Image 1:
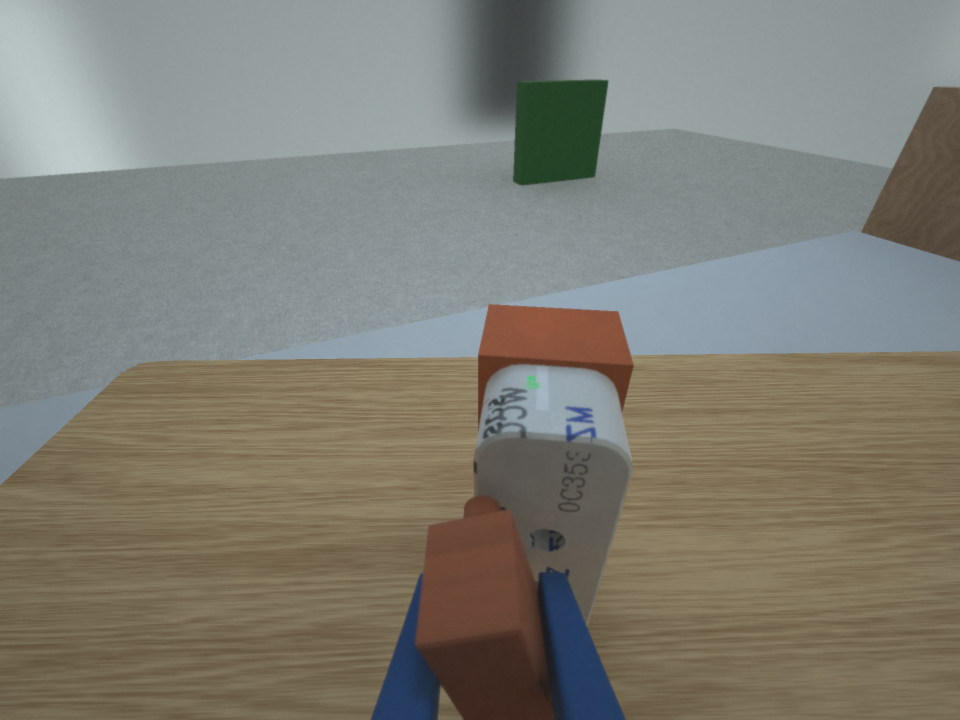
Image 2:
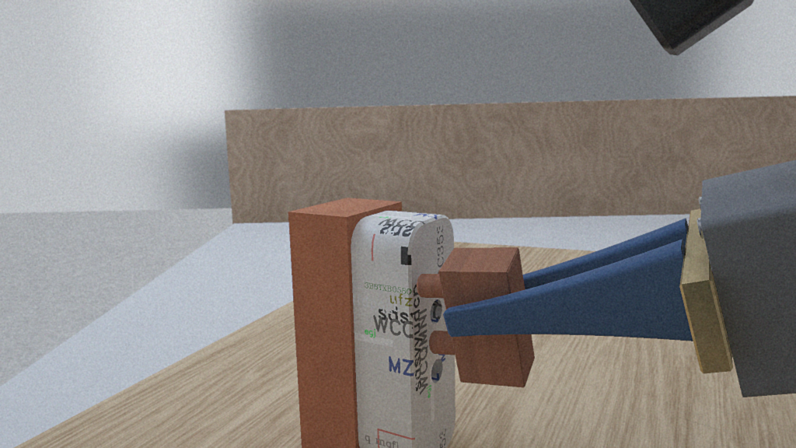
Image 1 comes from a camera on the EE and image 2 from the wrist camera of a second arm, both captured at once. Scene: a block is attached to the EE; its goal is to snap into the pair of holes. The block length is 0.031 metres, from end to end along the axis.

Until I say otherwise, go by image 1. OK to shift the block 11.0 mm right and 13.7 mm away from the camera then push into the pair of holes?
Not yet. Tilt the block's back end 7.3° left and 4.3° away from the camera, pivoting on its leading end. Roll it 15.4° clockwise, as seen from its back end. Then make that move, and guide it straight in.
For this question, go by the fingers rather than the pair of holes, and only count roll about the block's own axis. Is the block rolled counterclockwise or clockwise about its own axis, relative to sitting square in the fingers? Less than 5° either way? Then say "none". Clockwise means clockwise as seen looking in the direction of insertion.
counterclockwise
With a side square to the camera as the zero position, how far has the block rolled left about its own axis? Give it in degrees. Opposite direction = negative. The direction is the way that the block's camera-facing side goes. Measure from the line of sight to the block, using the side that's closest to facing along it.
12.6
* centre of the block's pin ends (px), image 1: [494, 538]
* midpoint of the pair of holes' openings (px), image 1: [542, 566]
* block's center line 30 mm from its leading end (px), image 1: [501, 701]
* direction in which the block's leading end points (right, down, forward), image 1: [-0.01, -0.51, 0.86]
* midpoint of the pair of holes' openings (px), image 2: [436, 341]
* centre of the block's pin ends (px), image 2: [426, 314]
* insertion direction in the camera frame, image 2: [-0.85, -0.08, 0.52]
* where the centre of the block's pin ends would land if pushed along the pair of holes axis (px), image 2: [419, 312]
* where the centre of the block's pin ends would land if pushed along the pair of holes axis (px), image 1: [495, 527]
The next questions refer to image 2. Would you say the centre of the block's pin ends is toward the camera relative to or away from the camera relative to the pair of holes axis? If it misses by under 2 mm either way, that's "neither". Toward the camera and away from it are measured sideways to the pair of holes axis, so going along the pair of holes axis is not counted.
toward
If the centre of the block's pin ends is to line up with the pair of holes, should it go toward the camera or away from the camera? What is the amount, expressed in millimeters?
away, 15.6 mm
